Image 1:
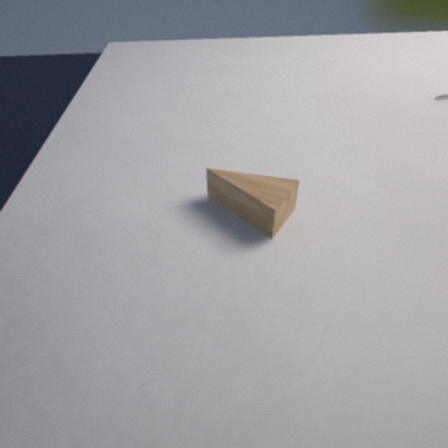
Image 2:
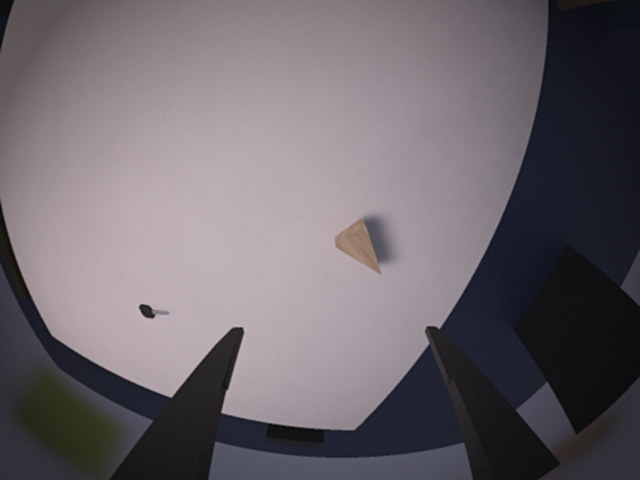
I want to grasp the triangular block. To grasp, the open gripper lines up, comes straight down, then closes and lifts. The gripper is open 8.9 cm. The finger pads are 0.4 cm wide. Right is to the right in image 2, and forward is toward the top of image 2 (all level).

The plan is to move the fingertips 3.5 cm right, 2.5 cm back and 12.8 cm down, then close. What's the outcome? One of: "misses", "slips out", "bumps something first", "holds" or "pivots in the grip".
holds

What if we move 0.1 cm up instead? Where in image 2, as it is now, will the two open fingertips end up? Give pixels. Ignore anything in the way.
(243, 330) and (425, 329)

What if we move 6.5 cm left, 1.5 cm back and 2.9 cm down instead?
(169, 304) and (299, 315)

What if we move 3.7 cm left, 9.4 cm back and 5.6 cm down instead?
(239, 352) and (337, 356)

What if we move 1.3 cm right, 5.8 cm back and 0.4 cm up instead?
(281, 395) and (419, 389)
